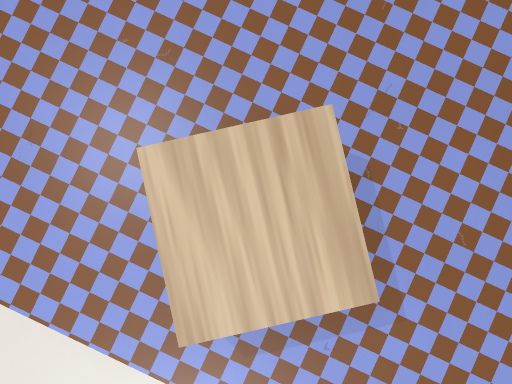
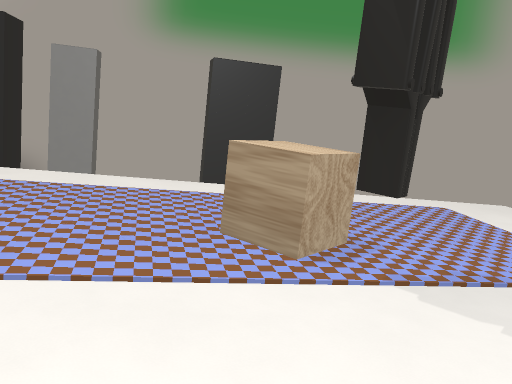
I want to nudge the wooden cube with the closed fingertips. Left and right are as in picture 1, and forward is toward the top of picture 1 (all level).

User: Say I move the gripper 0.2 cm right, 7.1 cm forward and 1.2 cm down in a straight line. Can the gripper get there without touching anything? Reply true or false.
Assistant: false
